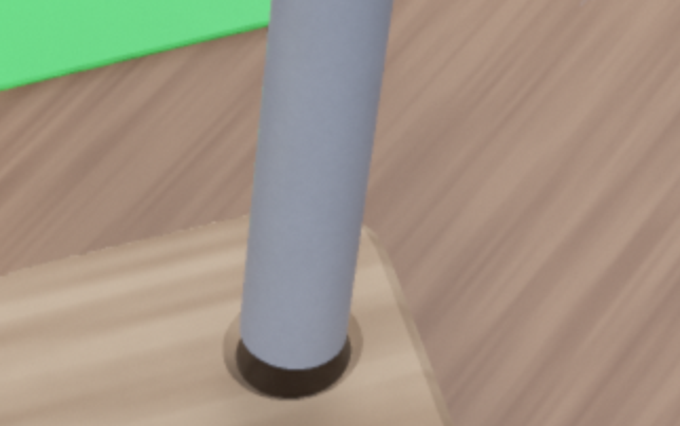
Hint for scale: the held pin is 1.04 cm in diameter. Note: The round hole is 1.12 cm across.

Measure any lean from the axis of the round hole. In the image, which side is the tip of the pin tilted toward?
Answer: Left
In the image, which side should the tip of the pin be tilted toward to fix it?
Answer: Right
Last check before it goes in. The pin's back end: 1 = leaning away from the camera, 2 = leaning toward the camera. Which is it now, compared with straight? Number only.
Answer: 1
